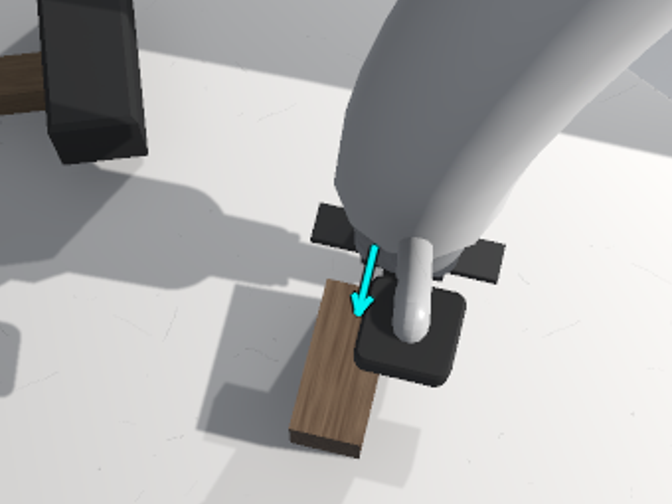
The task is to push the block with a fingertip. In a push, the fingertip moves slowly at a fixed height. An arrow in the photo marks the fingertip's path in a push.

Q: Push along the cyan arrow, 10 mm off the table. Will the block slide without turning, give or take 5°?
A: Yes
